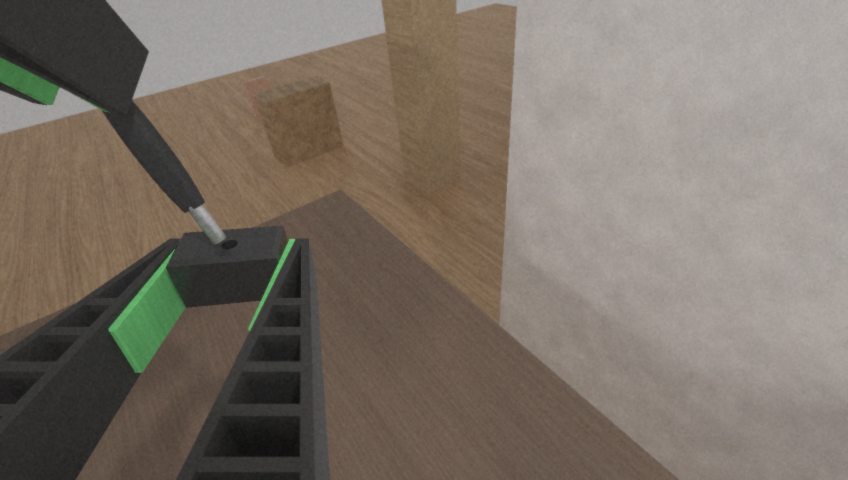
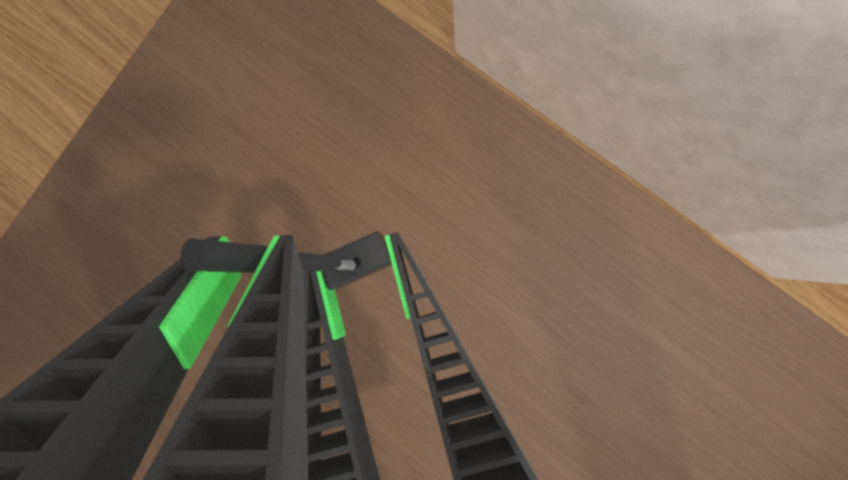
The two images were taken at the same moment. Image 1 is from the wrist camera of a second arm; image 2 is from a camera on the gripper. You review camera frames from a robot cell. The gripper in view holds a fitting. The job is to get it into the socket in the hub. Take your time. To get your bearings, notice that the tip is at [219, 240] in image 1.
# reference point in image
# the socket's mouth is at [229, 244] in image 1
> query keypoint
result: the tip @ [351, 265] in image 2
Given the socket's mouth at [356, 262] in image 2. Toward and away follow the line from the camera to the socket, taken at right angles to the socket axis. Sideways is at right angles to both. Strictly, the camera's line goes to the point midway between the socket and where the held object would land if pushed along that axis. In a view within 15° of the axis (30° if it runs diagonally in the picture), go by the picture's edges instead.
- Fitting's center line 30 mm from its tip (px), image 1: [139, 134]
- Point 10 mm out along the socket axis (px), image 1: [218, 213]
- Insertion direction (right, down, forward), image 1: [-0.01, 0.79, 0.62]
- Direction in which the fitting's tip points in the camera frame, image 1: [0.38, 0.80, 0.46]
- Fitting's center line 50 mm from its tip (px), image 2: [247, 258]
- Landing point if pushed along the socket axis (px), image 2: [352, 265]
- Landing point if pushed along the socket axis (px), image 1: [222, 246]
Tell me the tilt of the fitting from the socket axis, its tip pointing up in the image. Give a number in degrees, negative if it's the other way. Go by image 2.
-1
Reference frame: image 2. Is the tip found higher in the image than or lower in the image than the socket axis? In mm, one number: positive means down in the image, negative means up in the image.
1.2
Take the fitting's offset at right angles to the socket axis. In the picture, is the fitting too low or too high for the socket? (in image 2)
It's too low in the picture.
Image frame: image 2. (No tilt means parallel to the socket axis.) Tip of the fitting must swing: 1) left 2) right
1
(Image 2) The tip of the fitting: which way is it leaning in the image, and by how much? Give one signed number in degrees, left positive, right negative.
-24°
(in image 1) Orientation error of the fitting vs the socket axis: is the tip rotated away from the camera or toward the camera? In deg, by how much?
Toward, 19°
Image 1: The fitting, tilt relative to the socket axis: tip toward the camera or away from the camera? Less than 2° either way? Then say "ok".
Toward
